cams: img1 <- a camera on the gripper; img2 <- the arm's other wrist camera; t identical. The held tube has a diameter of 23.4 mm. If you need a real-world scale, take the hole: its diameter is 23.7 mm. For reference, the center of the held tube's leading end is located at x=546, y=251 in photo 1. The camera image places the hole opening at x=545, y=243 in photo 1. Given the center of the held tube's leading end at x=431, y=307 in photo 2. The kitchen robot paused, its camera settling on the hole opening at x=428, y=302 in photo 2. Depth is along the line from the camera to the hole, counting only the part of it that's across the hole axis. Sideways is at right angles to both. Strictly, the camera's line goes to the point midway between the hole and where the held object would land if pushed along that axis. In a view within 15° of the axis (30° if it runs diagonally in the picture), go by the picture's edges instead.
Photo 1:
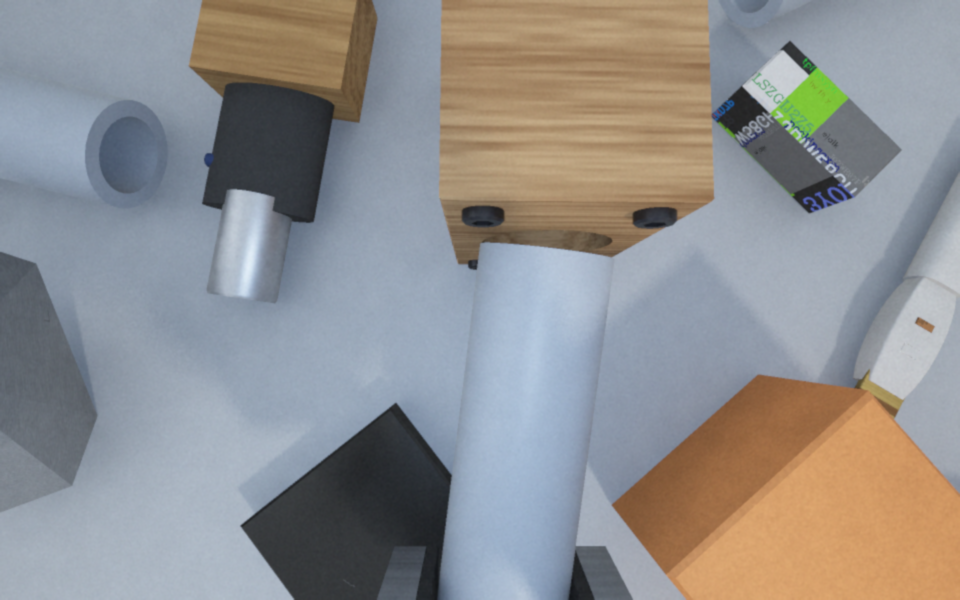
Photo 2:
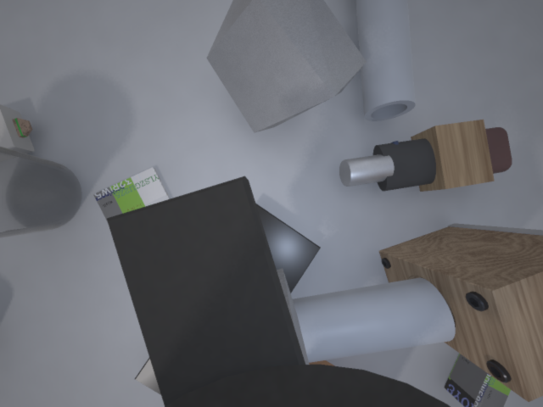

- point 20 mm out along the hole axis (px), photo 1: x=546, y=353
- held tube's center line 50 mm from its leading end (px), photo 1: x=510, y=527
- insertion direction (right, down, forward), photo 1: [0.00, -1.00, 0.08]
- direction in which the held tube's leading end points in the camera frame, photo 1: [0.12, -0.99, -0.05]
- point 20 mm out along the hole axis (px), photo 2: x=386, y=318
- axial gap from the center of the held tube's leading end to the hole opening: 2.2 mm
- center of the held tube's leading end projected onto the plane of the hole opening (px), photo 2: x=435, y=305
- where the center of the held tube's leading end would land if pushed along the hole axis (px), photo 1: x=546, y=239

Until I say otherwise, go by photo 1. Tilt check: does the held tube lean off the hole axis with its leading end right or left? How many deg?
right, 7.6 degrees

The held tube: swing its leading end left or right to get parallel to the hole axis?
left

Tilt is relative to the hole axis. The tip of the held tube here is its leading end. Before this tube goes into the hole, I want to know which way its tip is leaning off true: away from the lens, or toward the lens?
Toward the lens

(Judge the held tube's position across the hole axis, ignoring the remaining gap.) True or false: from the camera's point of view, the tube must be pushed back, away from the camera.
True

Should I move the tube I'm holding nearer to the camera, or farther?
I should move it farther.
